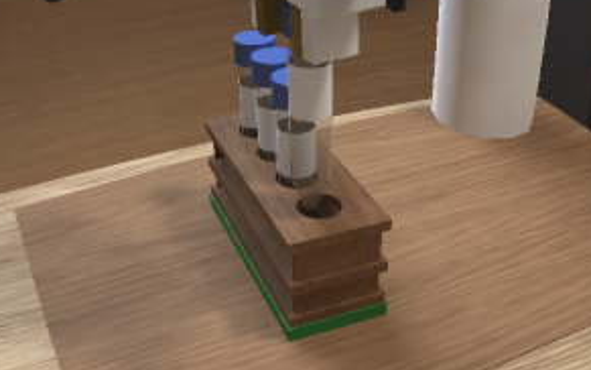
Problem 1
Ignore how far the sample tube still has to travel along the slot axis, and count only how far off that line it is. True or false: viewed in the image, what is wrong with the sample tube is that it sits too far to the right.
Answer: False

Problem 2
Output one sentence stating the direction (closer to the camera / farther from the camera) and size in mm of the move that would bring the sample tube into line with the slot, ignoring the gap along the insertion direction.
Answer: Move it 3.0 mm farther from the camera.
